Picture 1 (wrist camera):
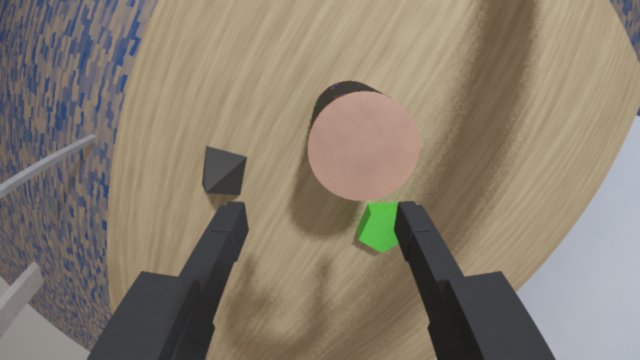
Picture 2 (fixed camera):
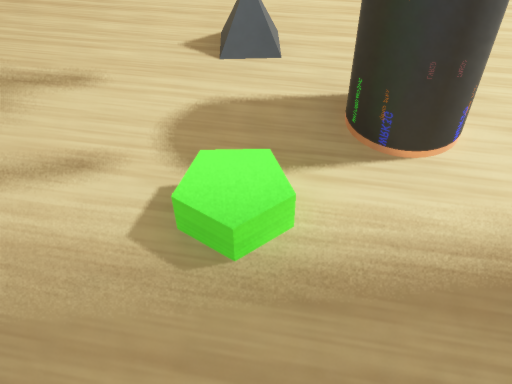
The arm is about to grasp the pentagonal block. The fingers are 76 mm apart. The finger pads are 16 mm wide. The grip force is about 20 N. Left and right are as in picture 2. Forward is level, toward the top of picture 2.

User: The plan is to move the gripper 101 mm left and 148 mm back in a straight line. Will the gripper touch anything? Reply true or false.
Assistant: false
